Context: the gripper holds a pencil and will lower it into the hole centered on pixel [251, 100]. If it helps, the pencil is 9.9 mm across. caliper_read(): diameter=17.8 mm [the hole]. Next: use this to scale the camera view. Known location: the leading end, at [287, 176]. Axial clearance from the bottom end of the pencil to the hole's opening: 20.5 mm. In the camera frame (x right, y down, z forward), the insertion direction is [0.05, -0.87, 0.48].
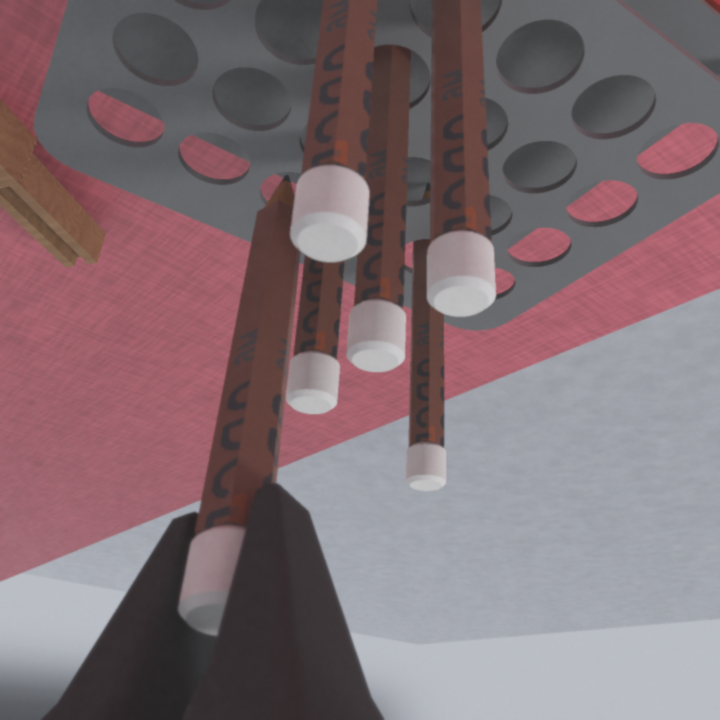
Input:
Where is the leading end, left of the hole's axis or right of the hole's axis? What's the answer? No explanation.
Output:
Right
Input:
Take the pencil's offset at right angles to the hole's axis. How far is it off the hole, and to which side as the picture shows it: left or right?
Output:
10.1 mm to the right
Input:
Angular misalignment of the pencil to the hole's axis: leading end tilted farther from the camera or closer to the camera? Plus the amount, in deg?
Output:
Farther, 17 degrees
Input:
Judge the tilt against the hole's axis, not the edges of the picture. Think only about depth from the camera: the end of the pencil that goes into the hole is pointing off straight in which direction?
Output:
Away from the camera
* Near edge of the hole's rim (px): [256, 68]
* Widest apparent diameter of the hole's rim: 81 px
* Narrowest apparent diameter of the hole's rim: 61 px
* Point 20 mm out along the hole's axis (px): [239, 166]
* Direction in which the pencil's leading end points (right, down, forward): [0.00, -0.70, 0.72]
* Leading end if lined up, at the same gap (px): [239, 167]
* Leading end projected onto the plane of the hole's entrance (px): [296, 109]
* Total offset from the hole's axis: 10.1 mm
